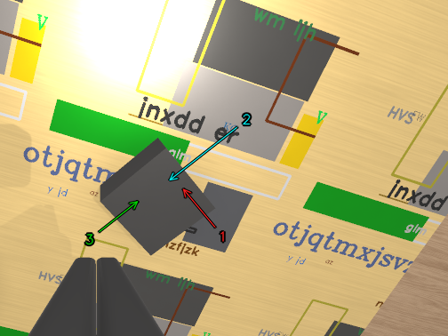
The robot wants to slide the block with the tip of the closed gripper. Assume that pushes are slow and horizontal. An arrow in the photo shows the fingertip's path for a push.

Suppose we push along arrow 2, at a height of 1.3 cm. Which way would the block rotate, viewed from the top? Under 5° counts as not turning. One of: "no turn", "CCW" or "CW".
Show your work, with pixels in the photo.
The push goes from (236, 127) to (169, 179).
In the photo, it goes mostly left.
The center of mass is at (154, 196).
The push's line passes through the center of mass.
Pushing left, through the center of mass, slides it with almost no turn.
Answer: no turn
